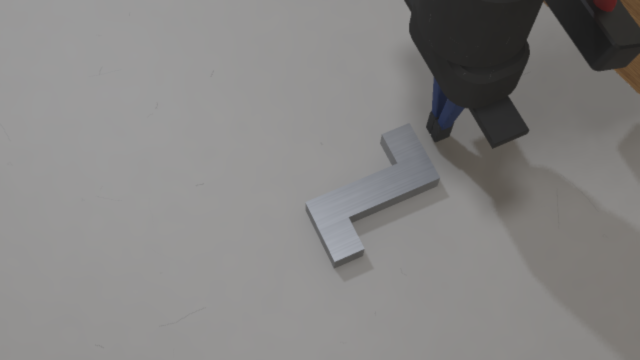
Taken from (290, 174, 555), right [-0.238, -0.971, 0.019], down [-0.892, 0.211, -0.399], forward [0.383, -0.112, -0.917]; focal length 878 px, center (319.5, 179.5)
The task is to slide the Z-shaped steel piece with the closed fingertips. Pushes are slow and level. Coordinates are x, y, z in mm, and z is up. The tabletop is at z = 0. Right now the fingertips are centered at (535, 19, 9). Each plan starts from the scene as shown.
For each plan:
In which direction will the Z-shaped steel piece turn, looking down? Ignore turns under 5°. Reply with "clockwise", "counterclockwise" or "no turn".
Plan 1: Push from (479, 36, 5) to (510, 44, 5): counterclockwise
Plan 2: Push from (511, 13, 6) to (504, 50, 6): no turn
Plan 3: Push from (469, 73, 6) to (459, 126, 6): clockwise
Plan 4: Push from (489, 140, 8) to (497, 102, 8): no turn
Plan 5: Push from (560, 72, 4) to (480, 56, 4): clockwise
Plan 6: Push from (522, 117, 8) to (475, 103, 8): counterclockwise
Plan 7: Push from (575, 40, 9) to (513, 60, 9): clockwise
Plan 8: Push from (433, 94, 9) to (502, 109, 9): clockwise
